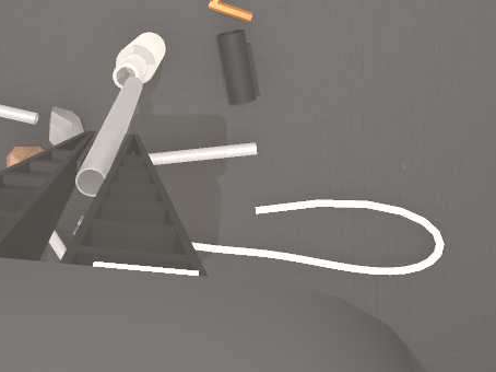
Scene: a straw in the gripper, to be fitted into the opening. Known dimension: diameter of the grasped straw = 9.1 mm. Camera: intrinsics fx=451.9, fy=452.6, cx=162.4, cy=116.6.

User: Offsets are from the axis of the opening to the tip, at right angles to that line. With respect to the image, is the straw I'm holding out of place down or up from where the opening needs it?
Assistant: down
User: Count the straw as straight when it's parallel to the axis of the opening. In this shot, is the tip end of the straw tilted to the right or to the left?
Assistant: It's tilted to the left.
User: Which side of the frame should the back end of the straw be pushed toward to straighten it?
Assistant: Left
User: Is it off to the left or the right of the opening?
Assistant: right
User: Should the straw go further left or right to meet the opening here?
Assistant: left
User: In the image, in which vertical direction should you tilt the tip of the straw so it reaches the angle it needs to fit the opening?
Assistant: Down
